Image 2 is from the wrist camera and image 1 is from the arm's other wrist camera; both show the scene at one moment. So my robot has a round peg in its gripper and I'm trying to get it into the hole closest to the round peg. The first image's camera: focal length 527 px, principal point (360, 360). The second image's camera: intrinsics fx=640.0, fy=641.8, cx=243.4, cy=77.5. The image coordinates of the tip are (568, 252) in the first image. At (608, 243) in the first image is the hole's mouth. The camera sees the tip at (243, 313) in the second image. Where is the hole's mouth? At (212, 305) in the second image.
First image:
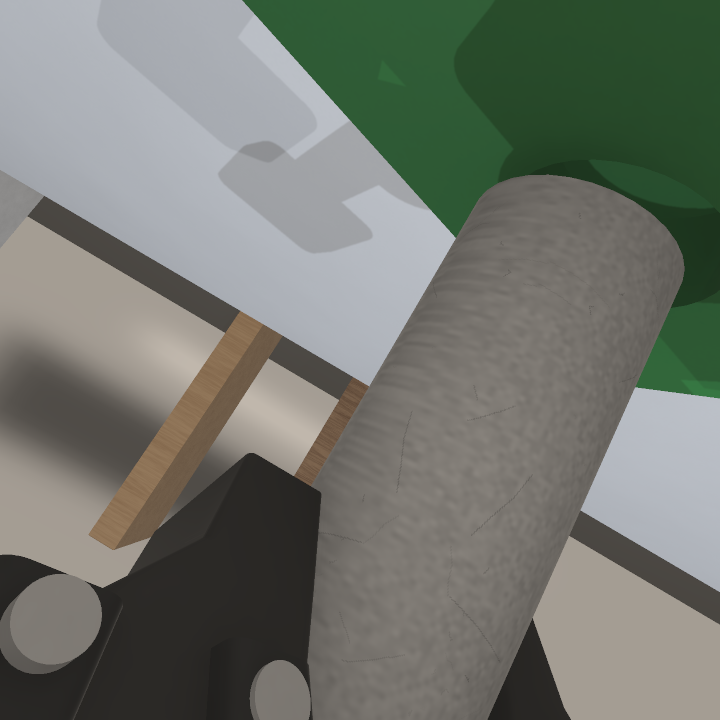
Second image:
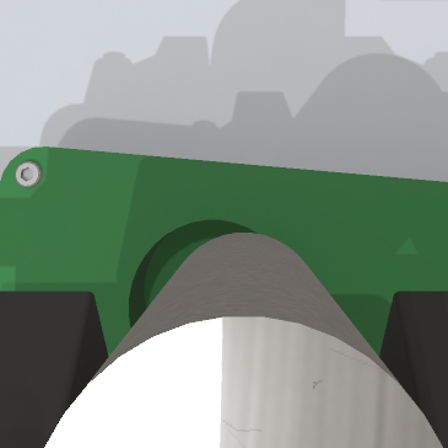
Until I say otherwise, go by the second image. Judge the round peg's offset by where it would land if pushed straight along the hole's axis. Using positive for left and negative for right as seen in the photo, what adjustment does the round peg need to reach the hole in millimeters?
+6 mm
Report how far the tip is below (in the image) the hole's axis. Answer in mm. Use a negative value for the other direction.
0
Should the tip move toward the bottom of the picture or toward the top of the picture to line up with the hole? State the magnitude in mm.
0 mm
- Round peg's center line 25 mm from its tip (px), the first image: (484, 414)
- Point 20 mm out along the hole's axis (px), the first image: (548, 362)
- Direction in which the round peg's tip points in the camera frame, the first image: [0.50, -0.83, 0.23]
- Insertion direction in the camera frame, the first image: [0.50, -0.83, 0.23]
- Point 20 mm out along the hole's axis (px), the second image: (206, 329)
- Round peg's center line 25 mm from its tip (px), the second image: (243, 350)
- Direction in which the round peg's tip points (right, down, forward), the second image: [0.00, 0.16, 0.99]
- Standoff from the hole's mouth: 6 mm
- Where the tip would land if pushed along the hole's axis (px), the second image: (243, 307)
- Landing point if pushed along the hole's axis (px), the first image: (586, 216)
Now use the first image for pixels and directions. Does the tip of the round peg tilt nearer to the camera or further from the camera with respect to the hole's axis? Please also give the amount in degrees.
0 degrees
